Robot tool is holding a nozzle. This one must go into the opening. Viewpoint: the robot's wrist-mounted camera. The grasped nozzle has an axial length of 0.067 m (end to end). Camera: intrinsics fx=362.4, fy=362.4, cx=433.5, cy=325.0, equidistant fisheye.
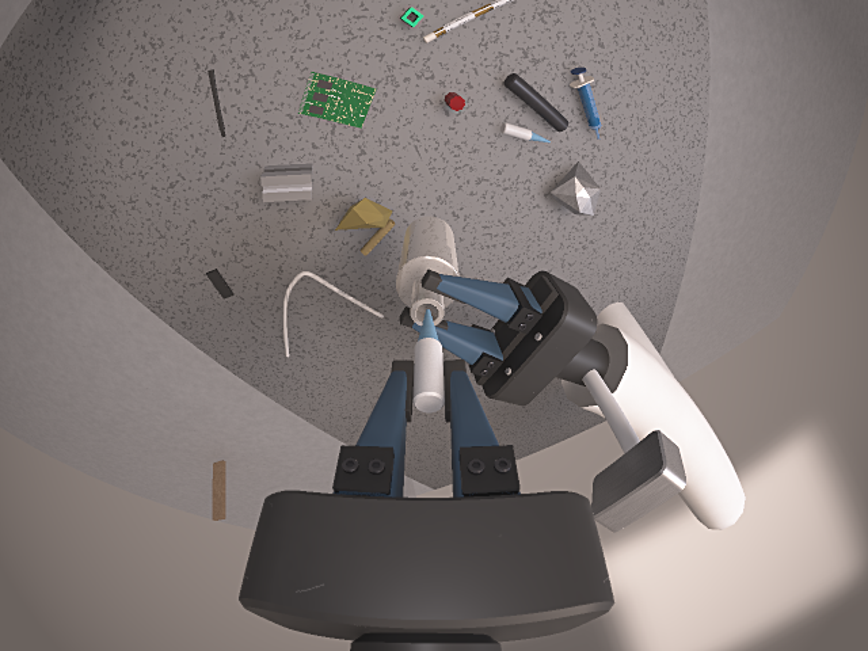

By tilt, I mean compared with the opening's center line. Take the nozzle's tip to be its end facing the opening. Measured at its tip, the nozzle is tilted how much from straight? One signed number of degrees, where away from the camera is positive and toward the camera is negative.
-2.3°
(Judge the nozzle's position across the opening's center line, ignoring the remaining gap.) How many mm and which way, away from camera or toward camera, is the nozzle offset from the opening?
8.8 mm toward the camera.
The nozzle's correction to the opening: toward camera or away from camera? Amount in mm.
Away from camera, 8.8 mm.
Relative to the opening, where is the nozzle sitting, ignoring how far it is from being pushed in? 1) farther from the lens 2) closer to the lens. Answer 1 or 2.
2
